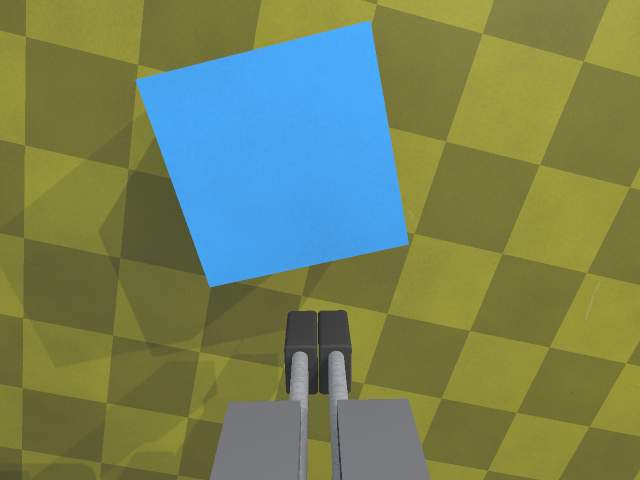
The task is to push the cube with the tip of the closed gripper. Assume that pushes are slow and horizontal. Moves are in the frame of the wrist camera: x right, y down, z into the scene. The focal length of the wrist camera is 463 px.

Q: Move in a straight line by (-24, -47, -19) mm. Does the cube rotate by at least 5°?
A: Yes.

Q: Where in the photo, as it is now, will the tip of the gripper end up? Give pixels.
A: (221, 155)

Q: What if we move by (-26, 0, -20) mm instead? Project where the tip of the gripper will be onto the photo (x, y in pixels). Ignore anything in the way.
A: (211, 349)

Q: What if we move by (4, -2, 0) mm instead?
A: (331, 327)

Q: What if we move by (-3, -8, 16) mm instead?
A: (309, 298)

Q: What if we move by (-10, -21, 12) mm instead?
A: (284, 256)

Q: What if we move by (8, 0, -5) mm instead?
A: (346, 336)

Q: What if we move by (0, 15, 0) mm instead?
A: (316, 383)

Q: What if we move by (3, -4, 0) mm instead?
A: (327, 318)

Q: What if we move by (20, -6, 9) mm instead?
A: (384, 307)
